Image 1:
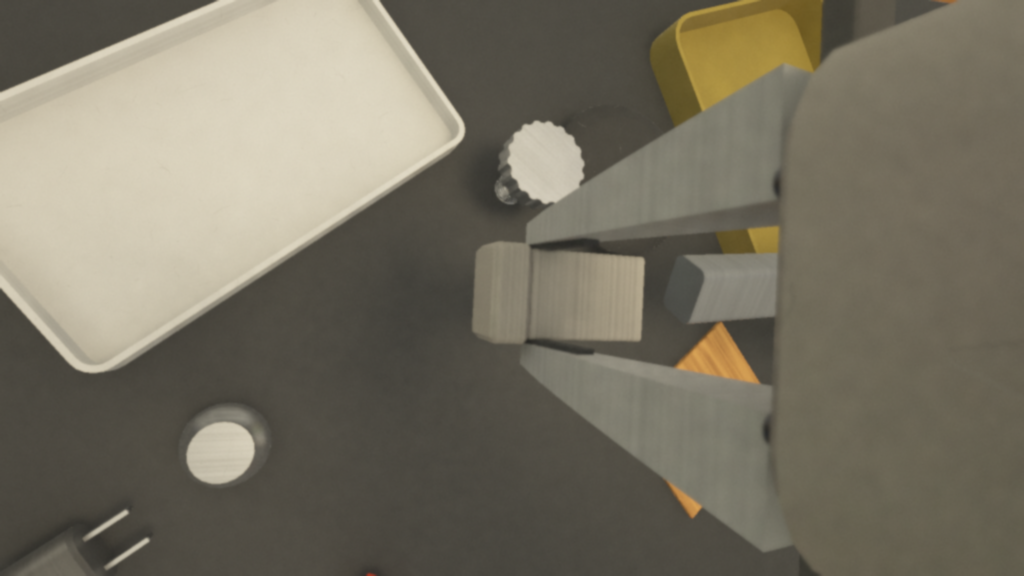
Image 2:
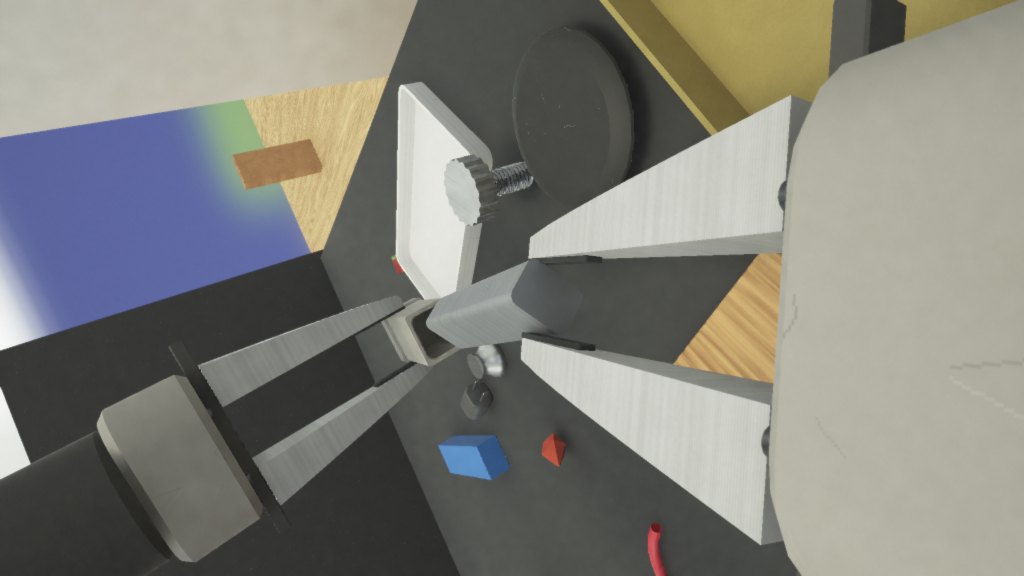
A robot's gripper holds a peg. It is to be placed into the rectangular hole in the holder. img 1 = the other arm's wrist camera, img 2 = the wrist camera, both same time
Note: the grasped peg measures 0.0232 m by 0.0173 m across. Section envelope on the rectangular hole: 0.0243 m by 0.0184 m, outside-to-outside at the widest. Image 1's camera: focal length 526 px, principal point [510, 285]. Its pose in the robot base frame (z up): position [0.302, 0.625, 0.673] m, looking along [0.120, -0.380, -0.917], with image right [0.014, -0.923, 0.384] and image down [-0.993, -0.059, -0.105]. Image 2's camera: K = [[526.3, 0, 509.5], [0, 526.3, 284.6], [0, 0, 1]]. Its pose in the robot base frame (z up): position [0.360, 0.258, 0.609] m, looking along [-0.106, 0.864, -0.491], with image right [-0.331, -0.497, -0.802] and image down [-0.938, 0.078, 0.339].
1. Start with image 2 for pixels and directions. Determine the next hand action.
Swing the peg's back end 6.0° toward the bottom of the picture, pivoting on its tip. Roll it 29.4° clockwise, as seen from its back end. Move the peg 5.0 mm toward the bottom of the picture and 0.5 mm further from the camera. Then guide it straight in.
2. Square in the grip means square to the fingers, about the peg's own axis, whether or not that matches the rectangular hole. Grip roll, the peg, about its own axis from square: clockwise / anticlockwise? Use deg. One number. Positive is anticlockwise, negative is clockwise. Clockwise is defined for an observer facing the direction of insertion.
-29.4
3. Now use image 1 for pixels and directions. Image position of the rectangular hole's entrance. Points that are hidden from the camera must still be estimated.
[625, 298]
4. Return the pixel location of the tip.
[682, 289]
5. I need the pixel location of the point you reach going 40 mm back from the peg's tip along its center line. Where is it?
[763, 285]
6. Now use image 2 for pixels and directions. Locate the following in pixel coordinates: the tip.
[452, 322]
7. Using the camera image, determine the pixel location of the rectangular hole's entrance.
[436, 331]
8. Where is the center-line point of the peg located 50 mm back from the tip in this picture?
[496, 310]
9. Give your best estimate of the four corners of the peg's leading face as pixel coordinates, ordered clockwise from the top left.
[441, 294], [481, 320], [463, 351], [423, 325]
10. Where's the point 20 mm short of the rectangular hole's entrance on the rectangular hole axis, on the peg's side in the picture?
[448, 333]
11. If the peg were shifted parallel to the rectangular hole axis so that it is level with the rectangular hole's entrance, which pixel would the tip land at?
[435, 322]
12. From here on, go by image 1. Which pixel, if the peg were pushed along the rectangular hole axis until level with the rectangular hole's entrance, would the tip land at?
[622, 286]
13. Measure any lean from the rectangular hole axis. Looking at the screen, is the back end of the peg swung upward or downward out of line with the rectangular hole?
upward
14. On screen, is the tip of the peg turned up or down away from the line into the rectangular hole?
down
